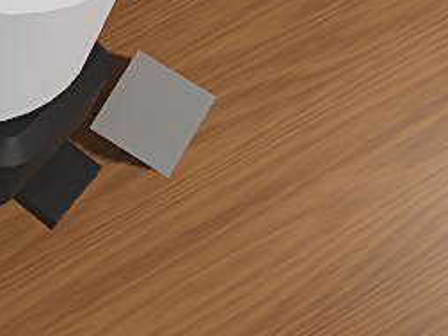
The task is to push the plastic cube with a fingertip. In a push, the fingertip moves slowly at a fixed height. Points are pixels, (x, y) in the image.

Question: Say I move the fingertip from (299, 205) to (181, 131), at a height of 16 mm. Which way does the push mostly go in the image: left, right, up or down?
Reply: left

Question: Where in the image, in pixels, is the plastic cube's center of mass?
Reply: (154, 114)

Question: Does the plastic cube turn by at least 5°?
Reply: No
